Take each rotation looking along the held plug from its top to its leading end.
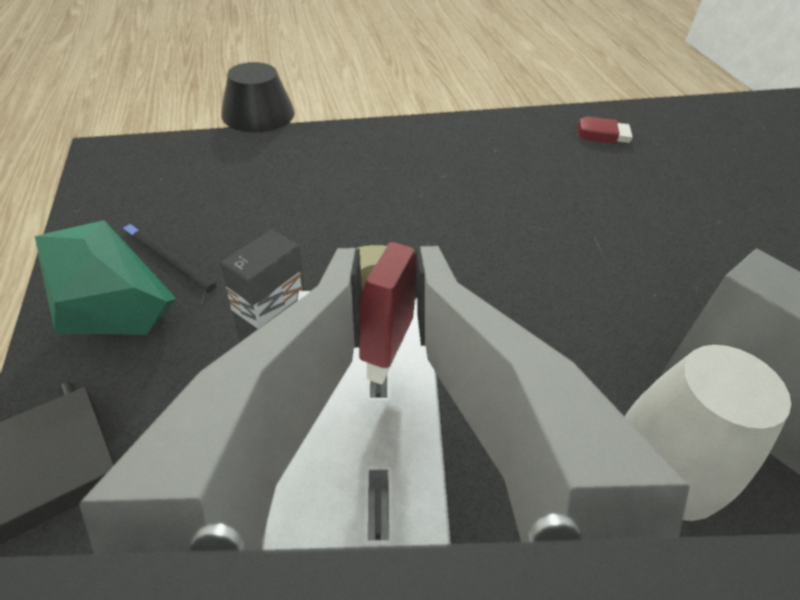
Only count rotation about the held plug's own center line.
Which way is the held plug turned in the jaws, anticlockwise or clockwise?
Clockwise
